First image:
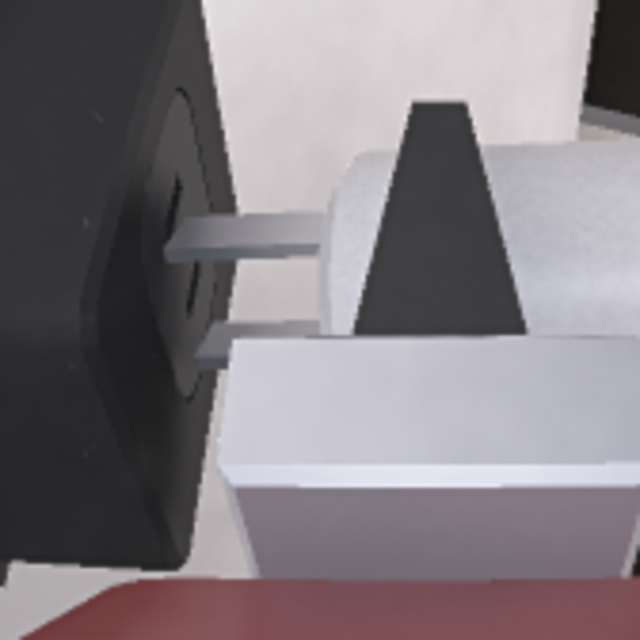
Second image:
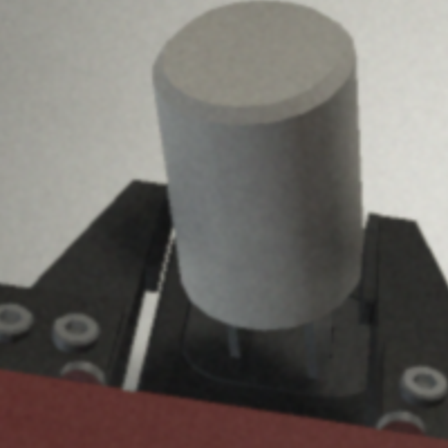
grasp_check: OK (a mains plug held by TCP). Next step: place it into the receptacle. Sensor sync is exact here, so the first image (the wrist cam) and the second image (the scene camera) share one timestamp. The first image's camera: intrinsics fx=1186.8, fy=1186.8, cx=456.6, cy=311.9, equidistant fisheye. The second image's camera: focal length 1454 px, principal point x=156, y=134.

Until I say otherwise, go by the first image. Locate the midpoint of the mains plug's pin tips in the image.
x=188, y=293

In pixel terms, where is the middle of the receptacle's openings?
x=184, y=248

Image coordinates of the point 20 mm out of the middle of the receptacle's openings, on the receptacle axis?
x=373, y=250

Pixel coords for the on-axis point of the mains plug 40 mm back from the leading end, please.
x=586, y=283

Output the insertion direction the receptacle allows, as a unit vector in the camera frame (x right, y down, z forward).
[-1.00, -0.02, 0.00]

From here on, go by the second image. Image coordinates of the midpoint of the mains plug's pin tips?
x=281, y=354

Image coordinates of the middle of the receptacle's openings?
x=284, y=335

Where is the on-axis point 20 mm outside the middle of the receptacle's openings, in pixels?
x=299, y=234

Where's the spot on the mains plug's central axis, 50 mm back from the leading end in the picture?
x=256, y=89

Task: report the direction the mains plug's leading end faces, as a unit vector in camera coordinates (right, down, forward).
[0.12, 0.79, 0.60]

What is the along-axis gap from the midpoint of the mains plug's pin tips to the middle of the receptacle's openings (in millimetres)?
1 mm

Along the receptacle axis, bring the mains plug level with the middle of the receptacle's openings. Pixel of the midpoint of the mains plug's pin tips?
x=280, y=361

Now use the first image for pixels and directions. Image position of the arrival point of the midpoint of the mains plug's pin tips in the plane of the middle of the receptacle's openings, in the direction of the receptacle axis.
x=174, y=293

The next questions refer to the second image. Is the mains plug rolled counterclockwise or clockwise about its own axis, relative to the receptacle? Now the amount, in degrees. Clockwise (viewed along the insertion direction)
clockwise, 18°

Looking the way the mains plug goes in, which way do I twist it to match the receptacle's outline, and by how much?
Counterclockwise, 18°

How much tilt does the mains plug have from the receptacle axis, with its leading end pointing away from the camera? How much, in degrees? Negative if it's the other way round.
5

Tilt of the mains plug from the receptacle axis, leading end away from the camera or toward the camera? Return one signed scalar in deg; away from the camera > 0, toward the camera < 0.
5

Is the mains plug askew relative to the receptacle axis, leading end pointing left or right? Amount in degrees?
right, 10°

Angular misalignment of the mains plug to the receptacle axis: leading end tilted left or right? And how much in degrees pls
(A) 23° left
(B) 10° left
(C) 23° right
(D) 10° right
D

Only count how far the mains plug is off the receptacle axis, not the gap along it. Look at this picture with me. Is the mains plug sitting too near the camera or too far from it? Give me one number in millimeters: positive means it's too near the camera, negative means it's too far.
+6 mm

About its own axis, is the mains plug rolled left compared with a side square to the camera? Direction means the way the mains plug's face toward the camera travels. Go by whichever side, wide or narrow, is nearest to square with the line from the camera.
yes

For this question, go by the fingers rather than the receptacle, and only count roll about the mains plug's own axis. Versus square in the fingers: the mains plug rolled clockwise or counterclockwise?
clockwise
